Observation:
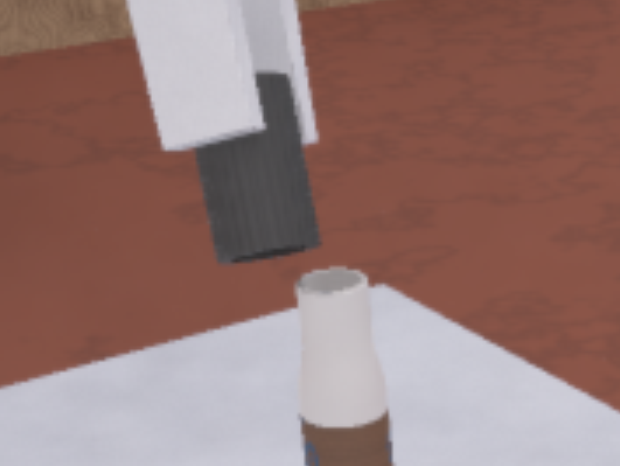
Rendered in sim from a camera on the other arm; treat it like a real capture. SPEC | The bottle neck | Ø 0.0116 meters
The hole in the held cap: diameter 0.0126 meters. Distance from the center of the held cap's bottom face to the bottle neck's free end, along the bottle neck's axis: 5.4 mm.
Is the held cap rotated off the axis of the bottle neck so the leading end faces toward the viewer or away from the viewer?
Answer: Toward
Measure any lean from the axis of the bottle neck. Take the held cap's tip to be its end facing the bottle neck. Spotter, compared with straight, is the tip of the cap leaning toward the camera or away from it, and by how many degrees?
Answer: Toward the camera, 24.0°
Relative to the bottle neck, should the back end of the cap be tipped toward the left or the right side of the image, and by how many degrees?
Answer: Toward the right side, 5.0 degrees
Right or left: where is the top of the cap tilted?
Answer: left
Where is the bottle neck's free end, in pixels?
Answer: (331, 280)
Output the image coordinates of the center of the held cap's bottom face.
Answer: (269, 254)
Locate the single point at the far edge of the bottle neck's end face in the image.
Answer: (329, 268)
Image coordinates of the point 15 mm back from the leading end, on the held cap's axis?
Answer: (249, 154)
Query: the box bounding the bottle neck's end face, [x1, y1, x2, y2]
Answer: [295, 267, 367, 294]
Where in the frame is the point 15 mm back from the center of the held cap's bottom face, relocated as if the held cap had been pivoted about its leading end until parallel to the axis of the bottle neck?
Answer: (257, 155)
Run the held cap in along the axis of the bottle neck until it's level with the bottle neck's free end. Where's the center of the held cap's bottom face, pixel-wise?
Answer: (273, 287)
